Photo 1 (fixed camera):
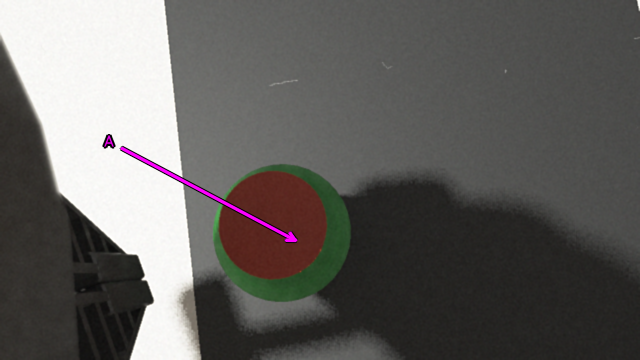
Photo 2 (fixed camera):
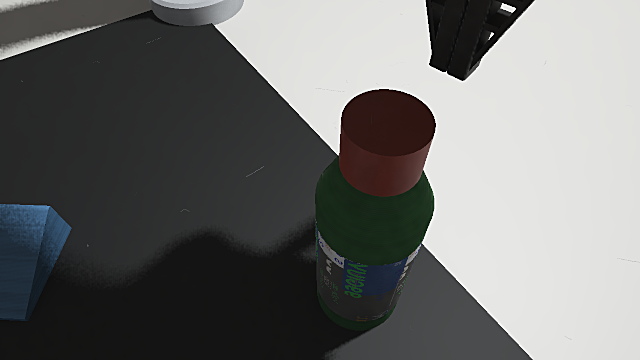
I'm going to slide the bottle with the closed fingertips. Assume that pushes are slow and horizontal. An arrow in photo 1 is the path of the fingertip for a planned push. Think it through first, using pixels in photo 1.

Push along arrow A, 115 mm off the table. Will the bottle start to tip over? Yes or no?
Center of mass: [287, 236]
Path: [121, 148] to [295, 240]
The push is 115 mm up, and the edge of the base is 22 mm past the center of mass.
Tipping takes table friction over about 0.2, and most tables have more.
Answer: Yes
